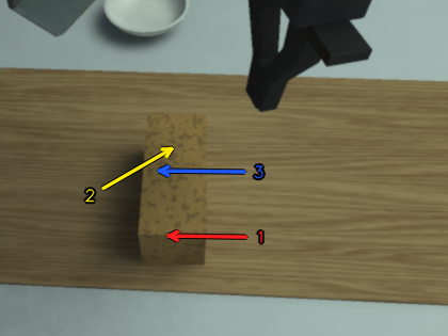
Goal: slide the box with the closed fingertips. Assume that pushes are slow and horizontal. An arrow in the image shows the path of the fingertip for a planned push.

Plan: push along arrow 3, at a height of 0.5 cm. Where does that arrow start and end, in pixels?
From (244, 171) to (159, 170)

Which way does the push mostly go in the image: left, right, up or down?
left

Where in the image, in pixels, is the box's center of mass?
(175, 187)

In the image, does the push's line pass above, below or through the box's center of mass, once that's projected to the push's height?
Above it

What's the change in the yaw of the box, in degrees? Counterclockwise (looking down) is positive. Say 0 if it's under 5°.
39
